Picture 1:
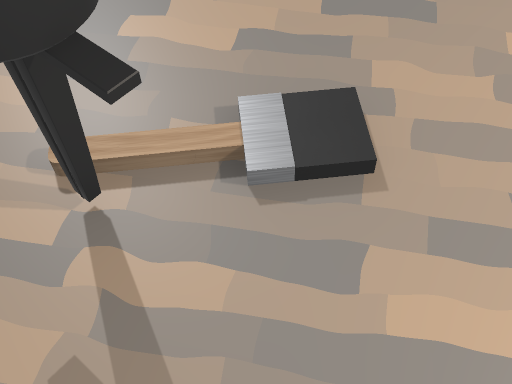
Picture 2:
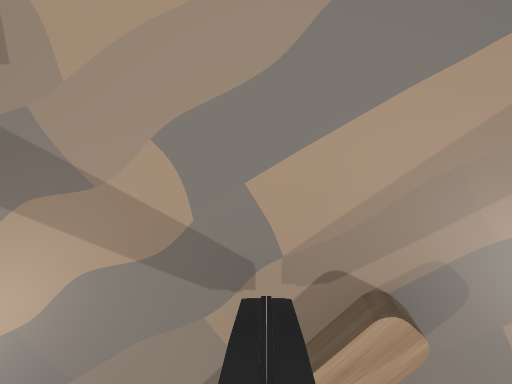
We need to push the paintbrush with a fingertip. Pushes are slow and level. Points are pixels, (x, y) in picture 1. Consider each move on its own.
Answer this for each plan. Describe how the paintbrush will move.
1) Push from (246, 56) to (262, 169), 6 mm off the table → It slides, and turns clockwise by about 30° (seen from above).
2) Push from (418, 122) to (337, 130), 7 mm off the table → It slides along with almost no turn.
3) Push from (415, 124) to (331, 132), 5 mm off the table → It slides along with almost no turn.
